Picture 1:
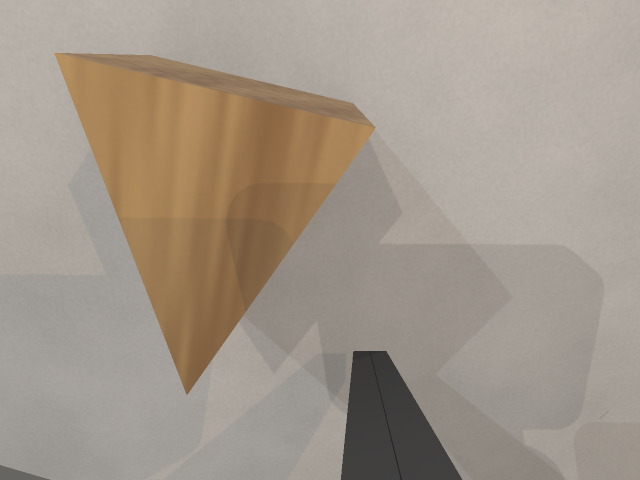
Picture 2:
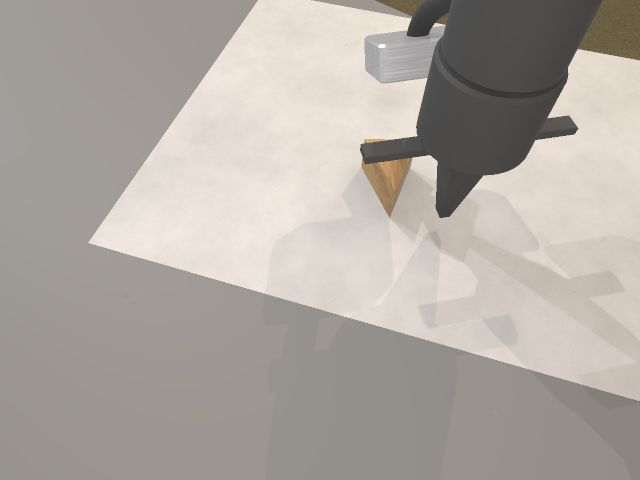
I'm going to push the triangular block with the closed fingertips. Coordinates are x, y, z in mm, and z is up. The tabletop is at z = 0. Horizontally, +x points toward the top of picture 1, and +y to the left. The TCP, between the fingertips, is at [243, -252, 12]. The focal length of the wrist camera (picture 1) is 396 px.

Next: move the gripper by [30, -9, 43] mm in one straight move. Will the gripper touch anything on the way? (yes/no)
no

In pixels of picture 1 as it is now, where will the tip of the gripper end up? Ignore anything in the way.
[529, 425]

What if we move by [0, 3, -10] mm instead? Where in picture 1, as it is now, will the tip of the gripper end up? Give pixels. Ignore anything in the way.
[349, 335]

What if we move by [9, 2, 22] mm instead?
[374, 409]
